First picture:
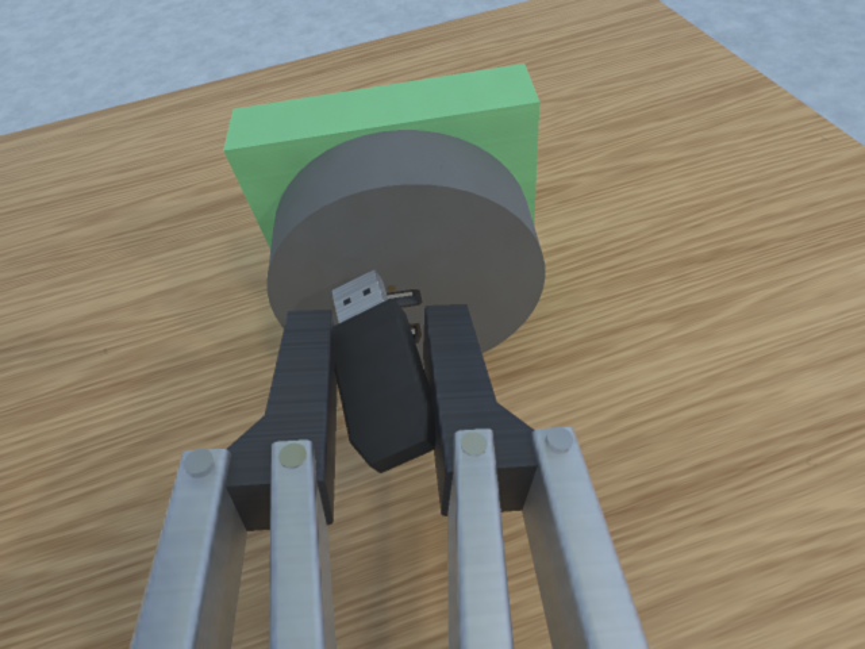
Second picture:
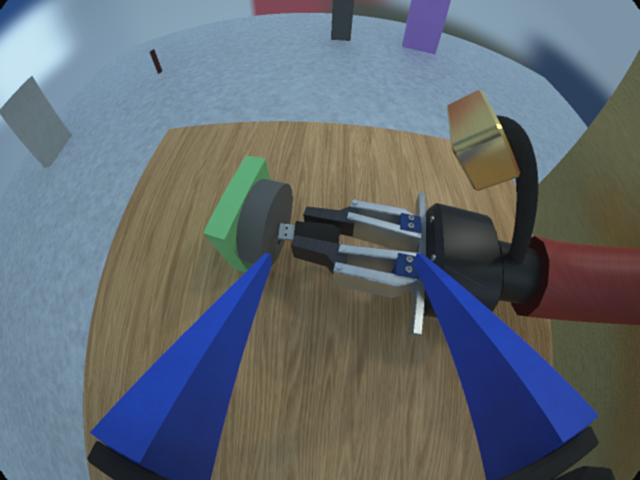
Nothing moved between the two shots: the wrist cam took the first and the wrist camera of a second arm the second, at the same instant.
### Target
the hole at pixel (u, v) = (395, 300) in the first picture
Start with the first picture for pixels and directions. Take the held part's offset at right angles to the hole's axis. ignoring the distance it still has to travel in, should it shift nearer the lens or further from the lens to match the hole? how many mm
further from the lens, 14 mm
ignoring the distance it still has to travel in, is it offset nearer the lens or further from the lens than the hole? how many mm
nearer the lens, 14 mm
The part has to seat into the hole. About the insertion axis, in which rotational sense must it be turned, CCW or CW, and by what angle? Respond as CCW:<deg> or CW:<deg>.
CW:15
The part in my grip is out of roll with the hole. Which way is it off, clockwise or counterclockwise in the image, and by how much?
Counterclockwise, by 15°.
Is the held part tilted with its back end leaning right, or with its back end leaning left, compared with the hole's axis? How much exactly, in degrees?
10 degrees right
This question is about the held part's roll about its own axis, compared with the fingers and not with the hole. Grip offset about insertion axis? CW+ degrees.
-24°
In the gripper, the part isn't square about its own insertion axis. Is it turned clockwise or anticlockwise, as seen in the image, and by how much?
anticlockwise, 24°
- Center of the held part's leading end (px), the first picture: [356, 284]
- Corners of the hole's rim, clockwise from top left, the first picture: [370, 297], [416, 290], [419, 303], [374, 309]
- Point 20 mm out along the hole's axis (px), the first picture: [399, 360]
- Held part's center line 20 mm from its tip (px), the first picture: [373, 348]
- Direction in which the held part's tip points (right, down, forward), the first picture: [-0.27, -0.76, 0.59]
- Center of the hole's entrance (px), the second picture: [277, 230]
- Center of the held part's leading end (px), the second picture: [279, 231]
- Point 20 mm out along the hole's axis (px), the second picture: [299, 236]
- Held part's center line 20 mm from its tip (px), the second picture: [304, 233]
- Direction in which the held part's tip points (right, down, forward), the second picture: [-1.00, -0.10, 0.00]
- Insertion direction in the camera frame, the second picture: [-0.96, -0.24, 0.10]
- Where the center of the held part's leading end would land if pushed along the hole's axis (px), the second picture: [271, 229]
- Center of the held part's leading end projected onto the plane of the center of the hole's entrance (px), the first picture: [356, 265]
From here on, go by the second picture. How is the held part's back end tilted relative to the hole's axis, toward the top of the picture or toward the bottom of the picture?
Up
